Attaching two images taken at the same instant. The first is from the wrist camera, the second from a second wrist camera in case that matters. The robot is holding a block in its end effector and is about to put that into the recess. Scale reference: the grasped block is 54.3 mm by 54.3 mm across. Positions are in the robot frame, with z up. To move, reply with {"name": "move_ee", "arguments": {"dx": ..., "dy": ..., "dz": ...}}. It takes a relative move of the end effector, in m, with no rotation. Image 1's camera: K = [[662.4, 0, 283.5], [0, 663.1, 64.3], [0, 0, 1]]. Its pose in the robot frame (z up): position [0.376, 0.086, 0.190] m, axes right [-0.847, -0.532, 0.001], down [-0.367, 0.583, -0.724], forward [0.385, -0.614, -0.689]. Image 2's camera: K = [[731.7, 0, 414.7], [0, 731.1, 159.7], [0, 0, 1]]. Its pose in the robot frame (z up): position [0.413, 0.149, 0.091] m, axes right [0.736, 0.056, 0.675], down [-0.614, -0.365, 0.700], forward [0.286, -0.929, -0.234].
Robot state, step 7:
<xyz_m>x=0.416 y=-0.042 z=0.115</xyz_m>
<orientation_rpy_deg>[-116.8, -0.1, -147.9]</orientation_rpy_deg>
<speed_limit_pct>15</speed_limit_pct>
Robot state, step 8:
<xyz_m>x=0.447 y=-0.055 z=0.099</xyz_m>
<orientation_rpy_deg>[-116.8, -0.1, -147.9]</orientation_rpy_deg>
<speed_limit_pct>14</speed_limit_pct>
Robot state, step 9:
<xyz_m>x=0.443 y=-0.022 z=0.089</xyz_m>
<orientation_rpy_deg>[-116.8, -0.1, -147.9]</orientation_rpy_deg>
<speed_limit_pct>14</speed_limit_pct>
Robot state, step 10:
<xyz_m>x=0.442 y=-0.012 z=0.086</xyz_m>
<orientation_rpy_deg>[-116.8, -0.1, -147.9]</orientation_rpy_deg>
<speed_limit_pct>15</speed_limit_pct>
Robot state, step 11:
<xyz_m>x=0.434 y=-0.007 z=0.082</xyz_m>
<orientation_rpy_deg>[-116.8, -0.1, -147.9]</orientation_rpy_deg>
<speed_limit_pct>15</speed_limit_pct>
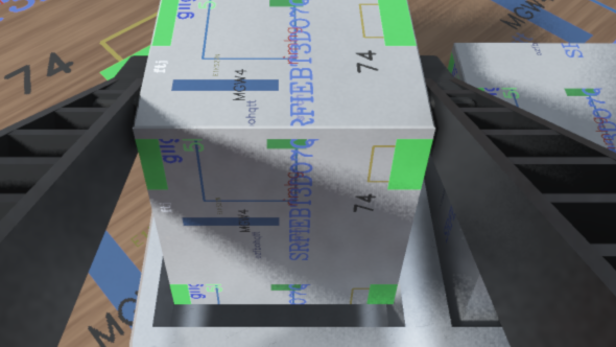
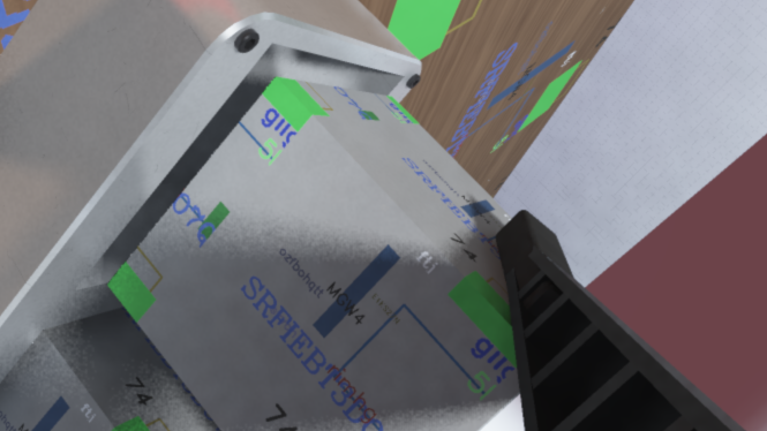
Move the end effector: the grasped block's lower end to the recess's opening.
{"name": "move_ee", "arguments": {"dx": 0.001, "dy": 0.001, "dz": -0.002}}
